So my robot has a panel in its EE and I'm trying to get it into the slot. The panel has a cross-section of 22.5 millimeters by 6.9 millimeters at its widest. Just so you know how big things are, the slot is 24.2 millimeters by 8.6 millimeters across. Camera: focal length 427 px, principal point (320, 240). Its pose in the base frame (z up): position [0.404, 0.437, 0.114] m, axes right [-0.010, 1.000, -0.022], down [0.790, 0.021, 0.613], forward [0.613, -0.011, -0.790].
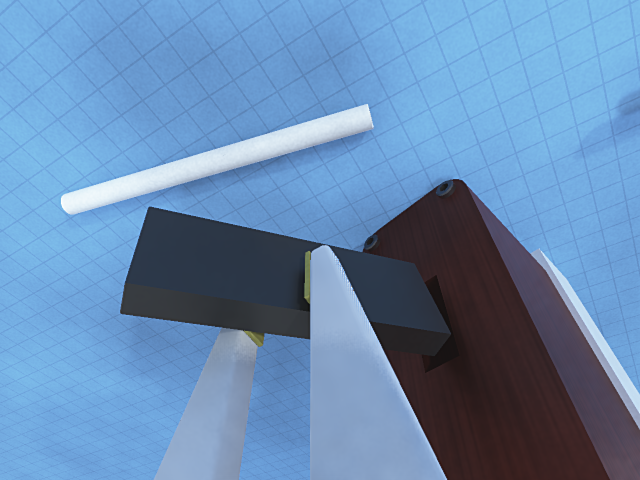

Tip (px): (424, 306)
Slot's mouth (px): (431, 320)
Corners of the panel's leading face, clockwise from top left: (415, 263), (452, 334), (435, 356), (402, 284)
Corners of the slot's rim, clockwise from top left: (408, 292), (436, 274), (459, 355), (425, 373)
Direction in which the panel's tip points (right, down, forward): [0.92, 0.20, 0.33]
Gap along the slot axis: 3.7 mm
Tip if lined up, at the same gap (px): (421, 312)
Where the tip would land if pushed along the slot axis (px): (434, 314)
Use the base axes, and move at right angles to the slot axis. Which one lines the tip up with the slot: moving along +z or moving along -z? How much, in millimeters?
+z, 1.1 mm
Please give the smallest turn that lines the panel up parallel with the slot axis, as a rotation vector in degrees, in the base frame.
[7, -6, -23]
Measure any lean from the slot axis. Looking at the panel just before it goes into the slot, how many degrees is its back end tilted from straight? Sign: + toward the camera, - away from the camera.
-3°
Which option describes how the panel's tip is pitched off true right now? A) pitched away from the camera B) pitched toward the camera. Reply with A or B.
B
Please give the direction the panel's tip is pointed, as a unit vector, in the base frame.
[0.35, 0.92, -0.16]
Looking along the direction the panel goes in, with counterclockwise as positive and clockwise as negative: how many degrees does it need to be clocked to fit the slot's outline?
-7°
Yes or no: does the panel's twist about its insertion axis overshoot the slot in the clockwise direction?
No
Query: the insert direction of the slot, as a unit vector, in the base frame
[0.69, 0.72, 0.00]
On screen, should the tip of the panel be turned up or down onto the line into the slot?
down
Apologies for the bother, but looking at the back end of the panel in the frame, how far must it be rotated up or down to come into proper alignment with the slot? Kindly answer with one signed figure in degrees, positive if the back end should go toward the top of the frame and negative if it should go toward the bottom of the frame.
+25°
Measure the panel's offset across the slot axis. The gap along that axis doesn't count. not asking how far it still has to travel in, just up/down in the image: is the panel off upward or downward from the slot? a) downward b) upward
b
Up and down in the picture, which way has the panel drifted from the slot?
Up
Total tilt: 25°
